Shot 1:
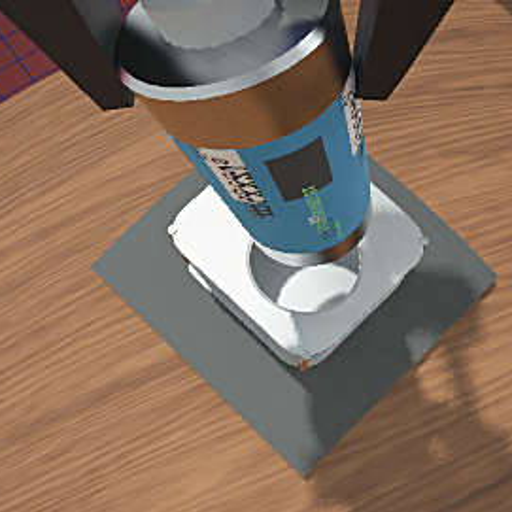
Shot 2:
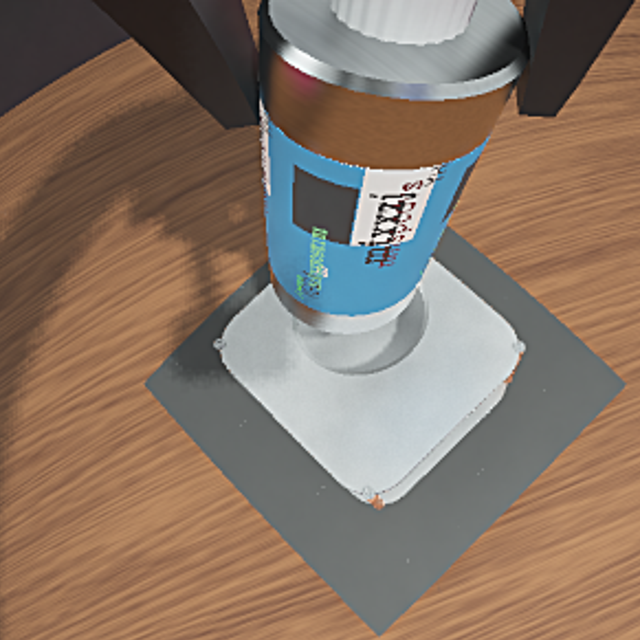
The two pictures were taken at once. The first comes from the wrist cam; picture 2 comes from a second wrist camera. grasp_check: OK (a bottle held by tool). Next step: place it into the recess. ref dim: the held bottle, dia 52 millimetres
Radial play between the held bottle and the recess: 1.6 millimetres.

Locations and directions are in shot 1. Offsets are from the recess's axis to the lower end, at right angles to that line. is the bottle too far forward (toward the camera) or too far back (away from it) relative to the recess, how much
too far back, 4.6 mm
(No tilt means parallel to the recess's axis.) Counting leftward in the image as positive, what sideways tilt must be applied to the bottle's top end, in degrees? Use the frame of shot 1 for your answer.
-13°
